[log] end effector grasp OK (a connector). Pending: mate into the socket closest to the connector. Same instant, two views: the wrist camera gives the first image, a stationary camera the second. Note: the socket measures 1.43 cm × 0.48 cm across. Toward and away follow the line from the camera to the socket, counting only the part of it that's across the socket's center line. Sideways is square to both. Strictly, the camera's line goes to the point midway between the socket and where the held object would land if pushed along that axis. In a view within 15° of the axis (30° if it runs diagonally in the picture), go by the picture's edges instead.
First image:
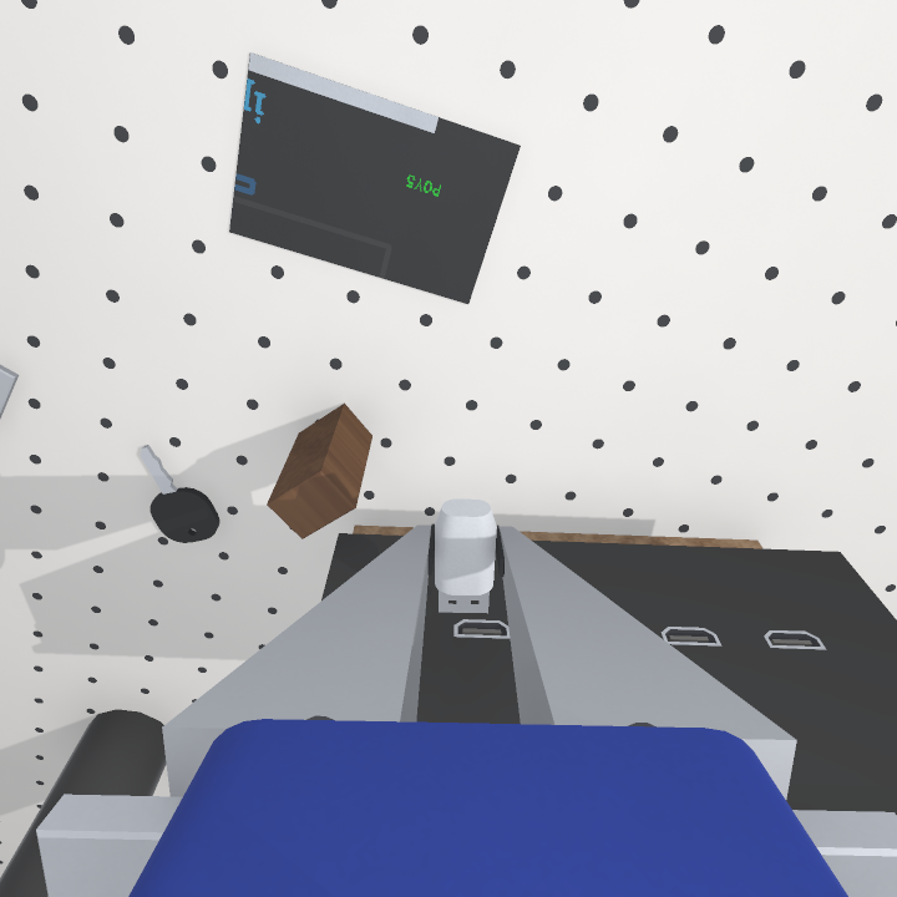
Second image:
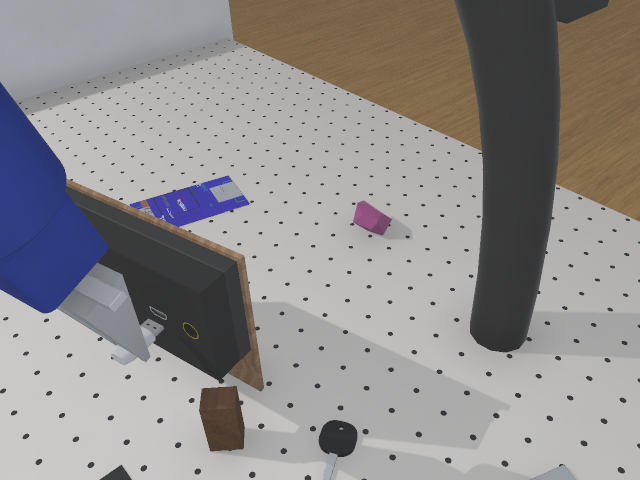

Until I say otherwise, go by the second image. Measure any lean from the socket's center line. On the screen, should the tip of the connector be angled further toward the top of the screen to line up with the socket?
No
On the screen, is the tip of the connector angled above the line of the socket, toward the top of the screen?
Yes
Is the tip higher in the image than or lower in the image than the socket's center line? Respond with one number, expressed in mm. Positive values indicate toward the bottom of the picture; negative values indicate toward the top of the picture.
4.7
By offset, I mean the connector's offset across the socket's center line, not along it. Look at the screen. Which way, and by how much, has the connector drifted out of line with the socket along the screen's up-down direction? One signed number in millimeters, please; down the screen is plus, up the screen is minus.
+4.7 mm
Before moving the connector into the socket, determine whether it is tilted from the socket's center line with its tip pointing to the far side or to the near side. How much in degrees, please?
far side, 1 deg
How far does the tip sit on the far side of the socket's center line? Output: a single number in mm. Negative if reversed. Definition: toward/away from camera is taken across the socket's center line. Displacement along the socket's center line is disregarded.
-3.5
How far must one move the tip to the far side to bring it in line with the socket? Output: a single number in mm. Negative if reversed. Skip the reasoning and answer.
3.5
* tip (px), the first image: (463, 607)
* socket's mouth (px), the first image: (482, 628)
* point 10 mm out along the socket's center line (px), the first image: (484, 603)
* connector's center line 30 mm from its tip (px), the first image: (465, 523)
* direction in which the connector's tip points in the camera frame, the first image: [-0.01, 0.86, 0.50]
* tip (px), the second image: (156, 324)
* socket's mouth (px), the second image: (158, 313)
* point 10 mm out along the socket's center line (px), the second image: (147, 322)
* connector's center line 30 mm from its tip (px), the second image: (123, 354)
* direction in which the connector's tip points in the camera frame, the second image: [0.53, -0.55, 0.65]
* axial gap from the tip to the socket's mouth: 7.7 mm
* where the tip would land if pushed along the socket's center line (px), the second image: (164, 317)
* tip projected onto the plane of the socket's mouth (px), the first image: (462, 626)
